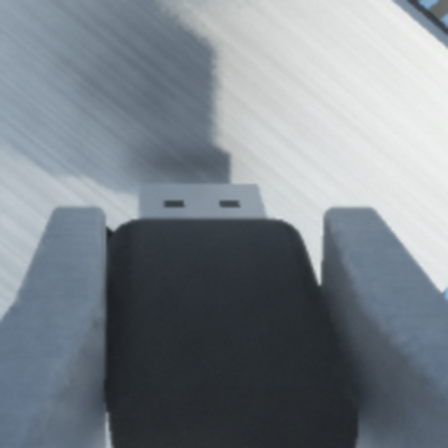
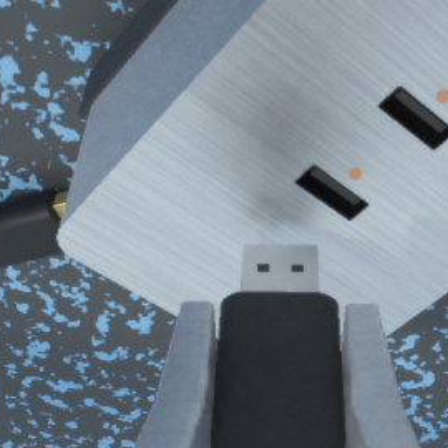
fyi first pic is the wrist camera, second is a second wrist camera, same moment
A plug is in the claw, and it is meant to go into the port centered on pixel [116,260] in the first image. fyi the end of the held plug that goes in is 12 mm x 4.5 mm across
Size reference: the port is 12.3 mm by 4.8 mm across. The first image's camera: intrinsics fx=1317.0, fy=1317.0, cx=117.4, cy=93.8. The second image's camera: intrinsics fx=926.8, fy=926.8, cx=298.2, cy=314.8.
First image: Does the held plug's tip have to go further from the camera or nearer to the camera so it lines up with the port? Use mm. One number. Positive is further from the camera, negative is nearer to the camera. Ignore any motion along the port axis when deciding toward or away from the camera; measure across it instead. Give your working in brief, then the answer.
The first image: tip at (198, 204), port at (116, 260)
The second image: tip at (280, 254), port at (332, 193)
Let g be the gap along the axis, d the offset away from the first image's camera, and s the offset to the right in the first image
s ≈ 8.7 mm
In the first image it looks -5.6 mm out along the axis: 0.4 g + 0.91 d - 0.07 s = -5.6
In the second image it looks 9.2 mm out along the axis: 0.62 g - 0.78 d - 0.01 s = 9.2
Solving: g = 5.2 mm, d = -7.8 mm
So: 7.8

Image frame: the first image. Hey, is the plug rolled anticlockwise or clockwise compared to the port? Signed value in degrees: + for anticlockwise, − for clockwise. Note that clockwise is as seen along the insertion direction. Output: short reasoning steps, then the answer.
Across its tip, its midline runs from (137, 204) to (258, 204)
Matched to the port, that would run from (152, 168) to (243, 240)
So it's rolled about 40° anticlockwise
So: 40

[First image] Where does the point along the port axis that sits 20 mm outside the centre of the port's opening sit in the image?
(116, 350)

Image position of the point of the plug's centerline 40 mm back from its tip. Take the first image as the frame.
(231, 411)

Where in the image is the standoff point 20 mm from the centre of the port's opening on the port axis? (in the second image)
(336, 281)

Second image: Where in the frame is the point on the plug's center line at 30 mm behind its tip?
(278, 400)

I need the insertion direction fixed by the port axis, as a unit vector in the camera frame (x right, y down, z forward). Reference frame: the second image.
[-0.01, -0.72, 0.69]

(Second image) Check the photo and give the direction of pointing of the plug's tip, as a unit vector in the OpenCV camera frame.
[-0.01, -0.72, 0.69]

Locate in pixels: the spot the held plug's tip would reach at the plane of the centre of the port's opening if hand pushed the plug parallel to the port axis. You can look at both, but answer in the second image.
(280, 232)

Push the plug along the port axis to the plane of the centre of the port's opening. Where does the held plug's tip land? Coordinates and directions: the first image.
(195, 186)
